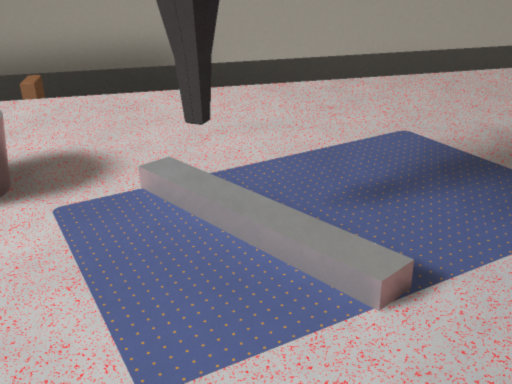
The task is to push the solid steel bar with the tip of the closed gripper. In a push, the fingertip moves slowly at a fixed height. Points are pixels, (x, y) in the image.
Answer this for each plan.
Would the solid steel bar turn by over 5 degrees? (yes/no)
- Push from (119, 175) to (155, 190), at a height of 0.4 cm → no
